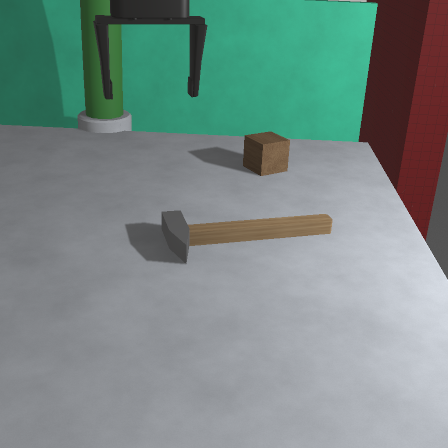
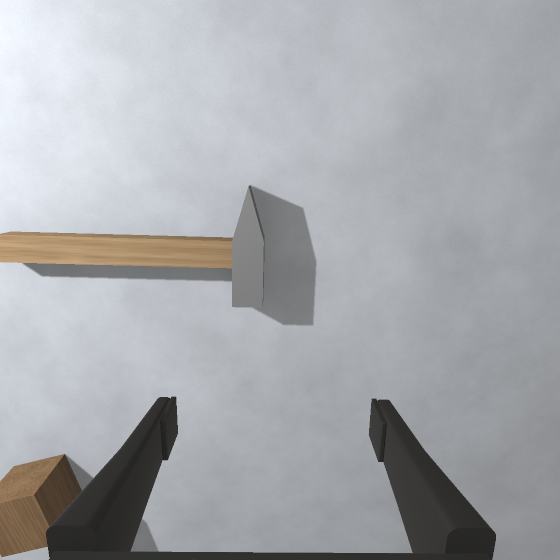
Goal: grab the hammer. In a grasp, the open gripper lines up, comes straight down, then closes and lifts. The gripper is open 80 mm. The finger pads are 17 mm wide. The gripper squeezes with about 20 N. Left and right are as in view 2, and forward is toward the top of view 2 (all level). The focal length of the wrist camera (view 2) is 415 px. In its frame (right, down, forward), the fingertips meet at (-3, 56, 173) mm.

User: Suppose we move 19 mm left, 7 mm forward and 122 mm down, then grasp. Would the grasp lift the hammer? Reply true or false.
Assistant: false
